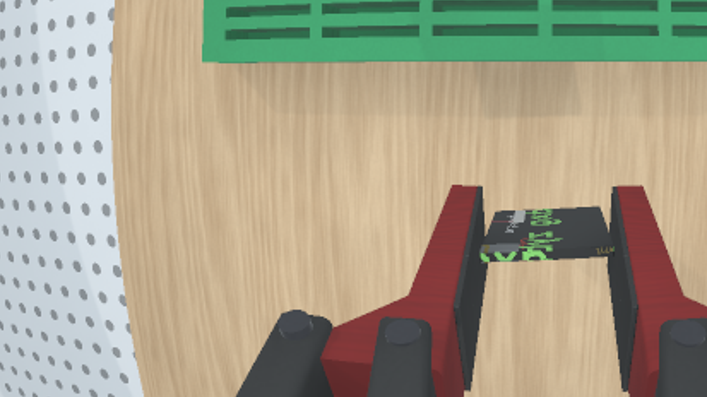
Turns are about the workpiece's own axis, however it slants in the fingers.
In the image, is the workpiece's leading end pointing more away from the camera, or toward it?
away

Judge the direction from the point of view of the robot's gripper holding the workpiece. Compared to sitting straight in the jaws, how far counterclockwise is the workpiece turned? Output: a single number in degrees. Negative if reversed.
3

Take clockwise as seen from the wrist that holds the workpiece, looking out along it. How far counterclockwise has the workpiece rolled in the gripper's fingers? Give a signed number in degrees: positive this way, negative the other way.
3
